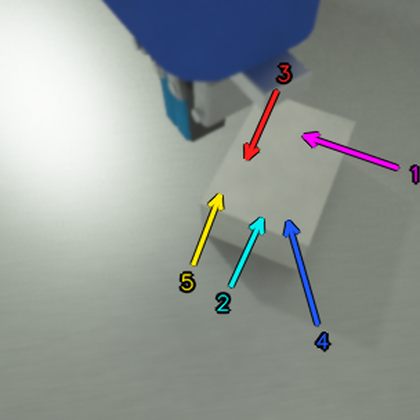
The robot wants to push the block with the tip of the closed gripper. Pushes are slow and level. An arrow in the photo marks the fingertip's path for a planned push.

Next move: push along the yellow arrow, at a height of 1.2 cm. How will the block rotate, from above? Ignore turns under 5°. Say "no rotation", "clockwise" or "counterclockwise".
clockwise
